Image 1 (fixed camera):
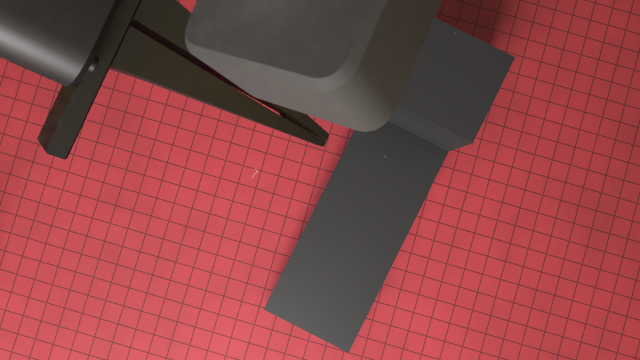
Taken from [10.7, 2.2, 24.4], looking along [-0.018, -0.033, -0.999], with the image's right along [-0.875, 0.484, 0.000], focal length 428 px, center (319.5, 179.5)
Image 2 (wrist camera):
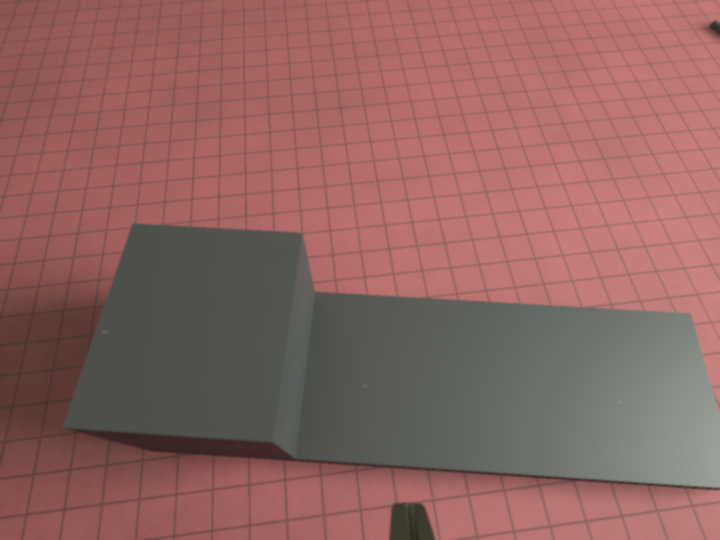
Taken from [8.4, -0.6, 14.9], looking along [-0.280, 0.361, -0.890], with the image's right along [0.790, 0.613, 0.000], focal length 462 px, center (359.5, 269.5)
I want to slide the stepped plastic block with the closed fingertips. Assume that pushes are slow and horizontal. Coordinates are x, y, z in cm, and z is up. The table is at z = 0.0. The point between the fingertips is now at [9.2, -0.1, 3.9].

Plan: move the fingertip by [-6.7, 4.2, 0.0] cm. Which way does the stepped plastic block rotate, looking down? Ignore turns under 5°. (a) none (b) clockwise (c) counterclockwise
a

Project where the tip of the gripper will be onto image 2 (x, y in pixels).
[301, 215]

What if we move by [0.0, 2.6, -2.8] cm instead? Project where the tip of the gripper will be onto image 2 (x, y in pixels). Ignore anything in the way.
[450, 428]

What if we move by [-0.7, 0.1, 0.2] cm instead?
[383, 484]

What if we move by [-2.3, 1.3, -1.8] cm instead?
[361, 408]
